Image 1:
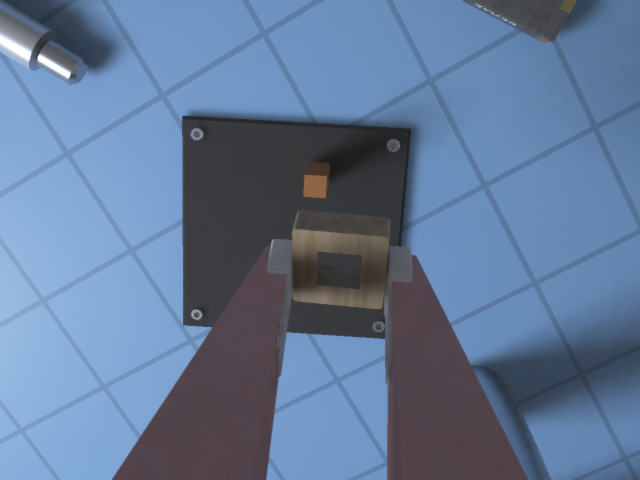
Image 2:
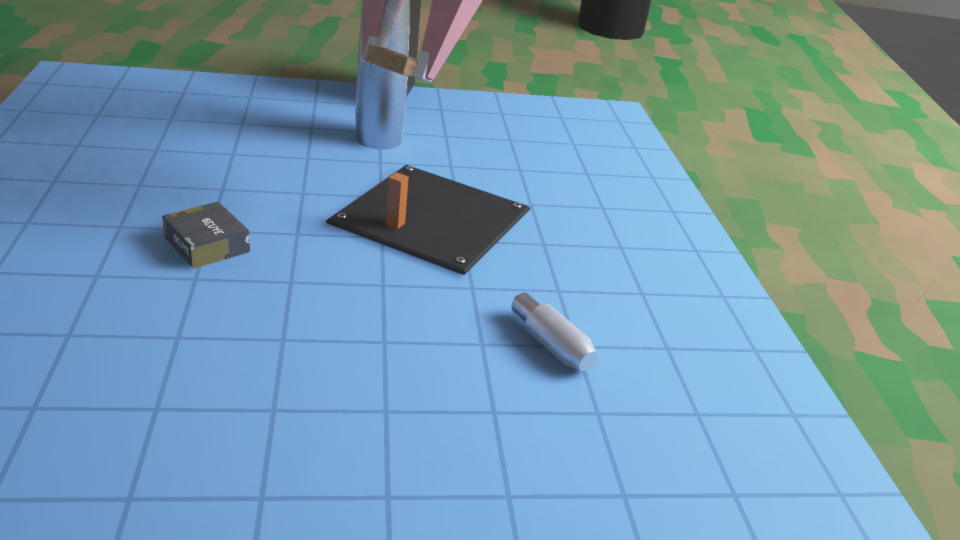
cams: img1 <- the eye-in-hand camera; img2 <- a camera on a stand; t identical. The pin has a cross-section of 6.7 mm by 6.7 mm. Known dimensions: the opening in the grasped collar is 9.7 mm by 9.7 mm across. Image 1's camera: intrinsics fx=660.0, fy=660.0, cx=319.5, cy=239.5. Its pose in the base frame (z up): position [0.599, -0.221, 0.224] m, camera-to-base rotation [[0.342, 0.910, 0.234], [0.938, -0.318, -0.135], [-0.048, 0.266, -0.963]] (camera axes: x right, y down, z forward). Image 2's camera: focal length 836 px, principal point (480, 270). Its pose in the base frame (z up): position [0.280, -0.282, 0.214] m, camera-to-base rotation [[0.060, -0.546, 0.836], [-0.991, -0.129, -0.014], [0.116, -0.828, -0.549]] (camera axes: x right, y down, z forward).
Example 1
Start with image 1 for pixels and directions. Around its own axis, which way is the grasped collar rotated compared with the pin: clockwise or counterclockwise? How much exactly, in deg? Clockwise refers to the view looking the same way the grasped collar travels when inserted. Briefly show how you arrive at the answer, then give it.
Across its leading end, its midline runs from (297, 245) to (387, 253)
Matched to the pin, that would run from (297, 245) to (387, 253)
So it's rolled about 0°
Answer: 0°
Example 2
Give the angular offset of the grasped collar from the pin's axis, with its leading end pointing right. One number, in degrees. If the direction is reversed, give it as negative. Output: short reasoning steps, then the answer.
Leading end at (342, 249)
10 mm back along its center line: (337, 277)
If it were straight, that would be at (341, 262)
The difference has a component of 3.5 px left
At about 4.62 px/mm, that's 3.5 / 4.62 = 0.8 mm
Its back end leans asin(0.8 / 10) = 5° that way, so its leading end points right
Answer: 5
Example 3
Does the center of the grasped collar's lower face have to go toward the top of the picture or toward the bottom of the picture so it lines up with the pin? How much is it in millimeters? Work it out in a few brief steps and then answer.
Leading end at (342, 249), pin at (315, 186)
Gap along the axis ≈ 48.7 mm
Pushed straight on, it lands at (344, 204)
Its miss has a component of 17.6 px toward the bottom of the picture
Scale that way ≈ 3.27 px/mm
Offset = 17.6 / 3.27 = 5.4 mm
Answer: Up, 5.4 mm
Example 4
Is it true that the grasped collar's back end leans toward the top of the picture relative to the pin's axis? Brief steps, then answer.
Leading end at (342, 249)
10 mm back along its center line: (337, 277)
If it were straight, that would be at (341, 262)
The difference has a component of 16.1 px toward the bottom of the picture
At about 4.4 px/mm, that's 16.1 / 4.4 = 3.7 mm
Its back end leans asin(3.7 / 10) = 22° that way, so its leading end points toward the top of the picture
Answer: No
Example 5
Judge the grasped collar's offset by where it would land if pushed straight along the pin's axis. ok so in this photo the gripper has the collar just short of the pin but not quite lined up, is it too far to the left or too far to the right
too far to the right
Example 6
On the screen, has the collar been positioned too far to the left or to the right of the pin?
It has been positioned too far to the right.
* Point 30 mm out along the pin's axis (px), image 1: (308, 208)
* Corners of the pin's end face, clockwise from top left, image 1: (304, 174), (326, 176), (325, 198), (303, 196)
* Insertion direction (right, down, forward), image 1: [0.05, -0.27, 0.96]
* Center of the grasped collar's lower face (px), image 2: (393, 70)
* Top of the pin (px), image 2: (398, 177)
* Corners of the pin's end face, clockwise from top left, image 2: (388, 177), (396, 172), (408, 176), (401, 181)
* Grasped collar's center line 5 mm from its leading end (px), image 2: (397, 59)
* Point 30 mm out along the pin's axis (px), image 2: (402, 117)
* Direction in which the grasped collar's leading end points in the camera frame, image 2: [-0.32, 0.92, 0.24]
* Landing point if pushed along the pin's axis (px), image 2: (387, 167)
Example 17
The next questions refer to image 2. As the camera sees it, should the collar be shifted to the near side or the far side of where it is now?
the near side
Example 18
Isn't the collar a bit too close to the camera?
No
